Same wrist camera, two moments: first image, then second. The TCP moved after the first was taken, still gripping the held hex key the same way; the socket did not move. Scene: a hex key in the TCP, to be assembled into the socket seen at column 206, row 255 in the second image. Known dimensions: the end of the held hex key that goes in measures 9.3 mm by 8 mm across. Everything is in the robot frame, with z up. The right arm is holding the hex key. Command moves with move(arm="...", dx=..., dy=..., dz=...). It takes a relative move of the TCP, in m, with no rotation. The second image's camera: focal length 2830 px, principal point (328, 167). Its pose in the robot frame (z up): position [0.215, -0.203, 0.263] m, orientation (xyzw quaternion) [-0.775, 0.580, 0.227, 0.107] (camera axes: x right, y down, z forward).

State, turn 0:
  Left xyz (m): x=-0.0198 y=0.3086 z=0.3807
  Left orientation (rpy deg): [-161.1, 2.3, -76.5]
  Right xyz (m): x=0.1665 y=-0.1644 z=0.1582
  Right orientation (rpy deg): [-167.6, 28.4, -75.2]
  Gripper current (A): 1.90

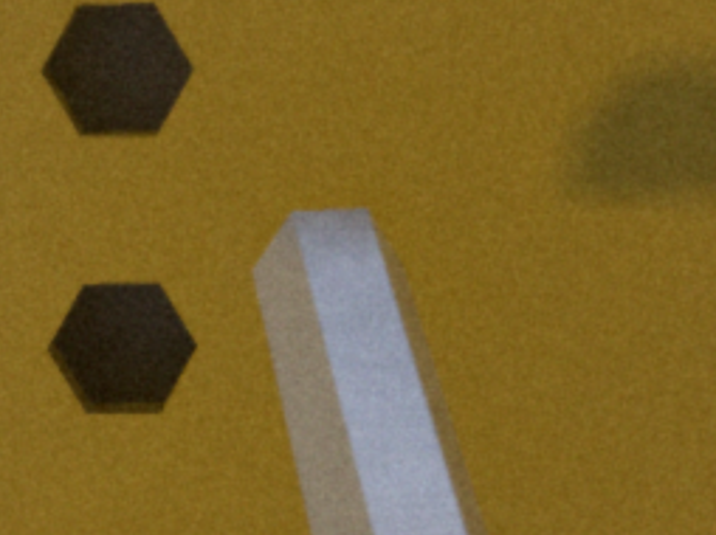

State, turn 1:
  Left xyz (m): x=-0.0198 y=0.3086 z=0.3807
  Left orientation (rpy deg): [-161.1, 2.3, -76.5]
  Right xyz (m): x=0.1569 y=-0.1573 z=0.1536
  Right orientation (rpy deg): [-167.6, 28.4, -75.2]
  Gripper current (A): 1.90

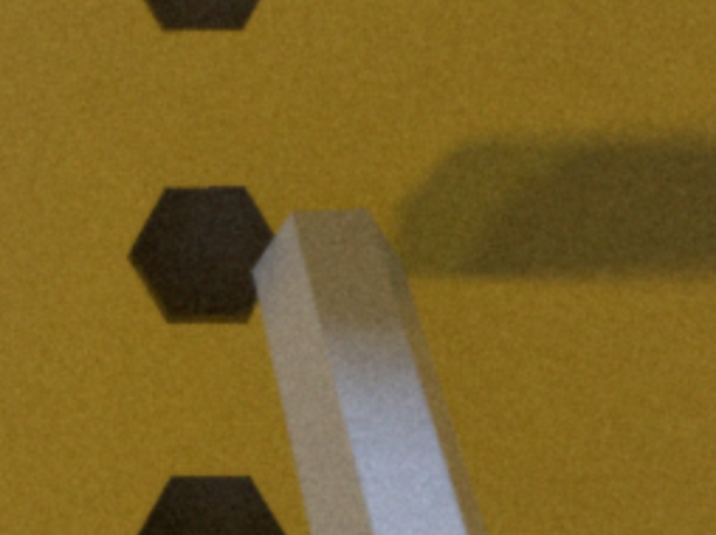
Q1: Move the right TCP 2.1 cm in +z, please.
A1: move(arm="right", dx=0.0000, dy=0.0000, dz=0.0210)
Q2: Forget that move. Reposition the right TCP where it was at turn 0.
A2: move(arm="right", dx=0.0096, dy=-0.0071, dz=0.0046)
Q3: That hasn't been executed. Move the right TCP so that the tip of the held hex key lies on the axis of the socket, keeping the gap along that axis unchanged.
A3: move(arm="right", dx=-0.0020, dy=0.0064, dz=0.0036)
